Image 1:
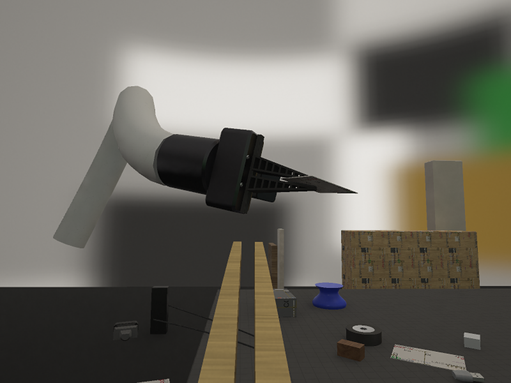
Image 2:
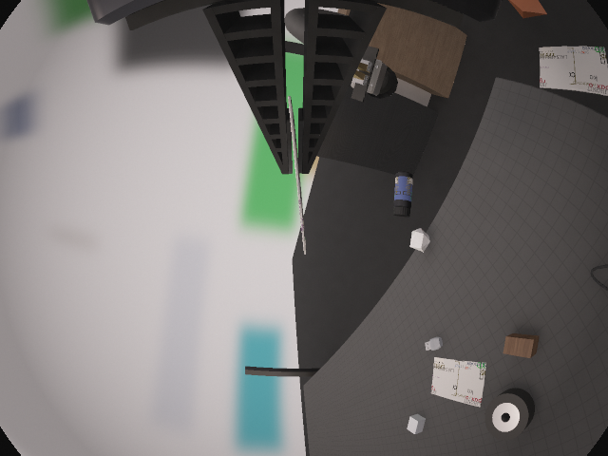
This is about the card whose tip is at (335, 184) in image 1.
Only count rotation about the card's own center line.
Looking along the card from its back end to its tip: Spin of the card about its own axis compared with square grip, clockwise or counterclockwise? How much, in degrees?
5 degrees counterclockwise
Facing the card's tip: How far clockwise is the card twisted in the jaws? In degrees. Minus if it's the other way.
5
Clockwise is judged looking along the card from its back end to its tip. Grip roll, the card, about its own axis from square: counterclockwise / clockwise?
Counterclockwise
